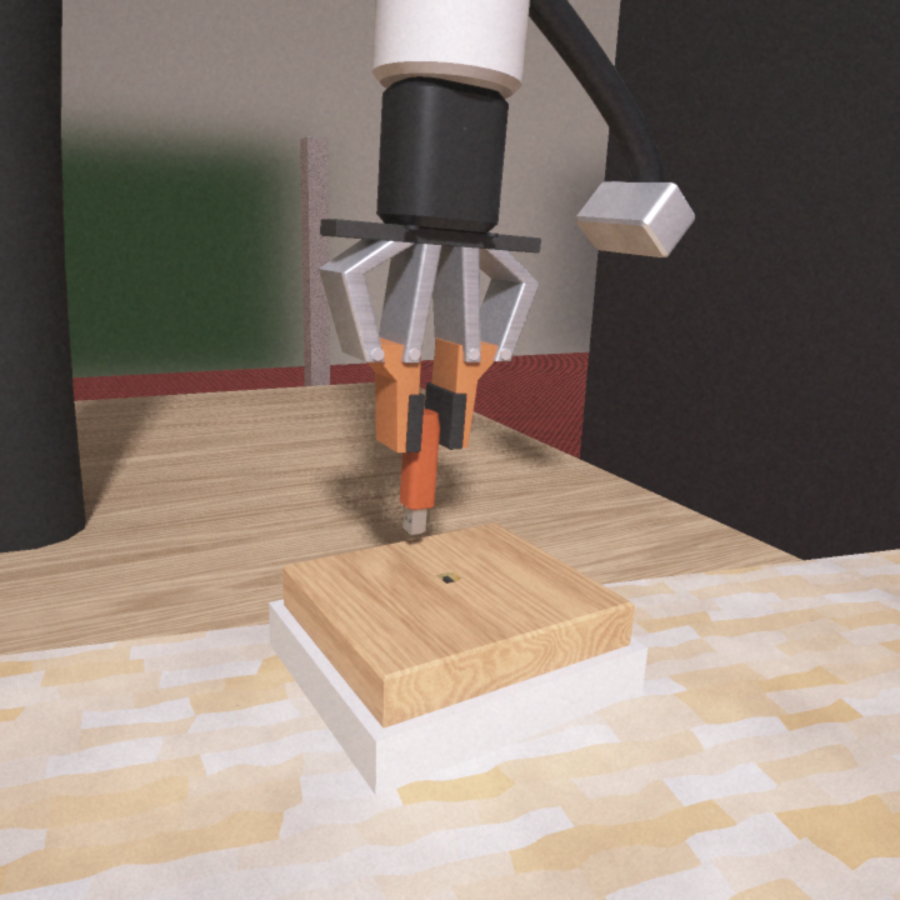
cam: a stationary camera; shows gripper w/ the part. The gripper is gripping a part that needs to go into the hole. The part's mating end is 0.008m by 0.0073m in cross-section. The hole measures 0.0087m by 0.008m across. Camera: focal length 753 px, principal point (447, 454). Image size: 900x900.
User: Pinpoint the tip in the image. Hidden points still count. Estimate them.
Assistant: (414, 530)
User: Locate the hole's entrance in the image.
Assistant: (449, 577)
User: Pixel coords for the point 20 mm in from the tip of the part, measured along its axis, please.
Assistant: (417, 486)
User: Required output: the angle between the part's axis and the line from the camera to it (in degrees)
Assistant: 69°
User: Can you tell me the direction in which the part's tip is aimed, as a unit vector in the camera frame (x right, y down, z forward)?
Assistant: [-0.08, 0.96, 0.26]
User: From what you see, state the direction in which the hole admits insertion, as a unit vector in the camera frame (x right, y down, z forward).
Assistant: [-0.04, 0.96, 0.29]
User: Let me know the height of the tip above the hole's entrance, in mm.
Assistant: 9.1 mm
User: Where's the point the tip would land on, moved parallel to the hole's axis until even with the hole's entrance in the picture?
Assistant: (414, 550)
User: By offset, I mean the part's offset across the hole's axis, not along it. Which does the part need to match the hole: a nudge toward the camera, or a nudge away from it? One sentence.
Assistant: It needs a nudge toward the camera.
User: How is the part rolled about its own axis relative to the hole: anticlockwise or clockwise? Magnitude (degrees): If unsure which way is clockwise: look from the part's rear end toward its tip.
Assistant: Can't tell exactly from this view: probably between 11° clockwise and 21° anticlockwise. I'd look again from closer, or from another side.
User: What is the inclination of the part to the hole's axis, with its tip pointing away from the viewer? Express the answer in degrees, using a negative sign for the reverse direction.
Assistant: -1
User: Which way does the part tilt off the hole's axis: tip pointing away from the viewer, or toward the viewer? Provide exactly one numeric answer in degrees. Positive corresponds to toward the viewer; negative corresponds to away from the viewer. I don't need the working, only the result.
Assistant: 1
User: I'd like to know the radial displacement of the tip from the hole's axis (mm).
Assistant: 29.5 mm
